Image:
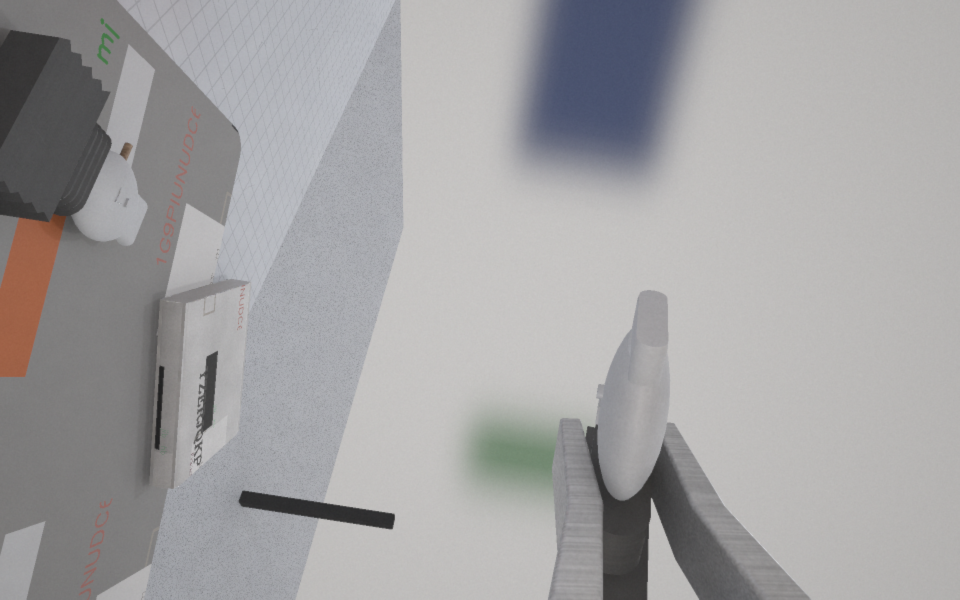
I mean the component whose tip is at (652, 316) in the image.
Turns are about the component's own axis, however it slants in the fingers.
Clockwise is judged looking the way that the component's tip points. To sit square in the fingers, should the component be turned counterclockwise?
No
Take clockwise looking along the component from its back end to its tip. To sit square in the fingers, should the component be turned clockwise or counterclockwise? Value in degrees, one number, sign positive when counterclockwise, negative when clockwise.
-16
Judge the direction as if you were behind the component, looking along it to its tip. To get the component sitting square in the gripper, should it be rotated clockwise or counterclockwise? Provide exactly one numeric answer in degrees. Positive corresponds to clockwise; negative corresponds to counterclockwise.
16
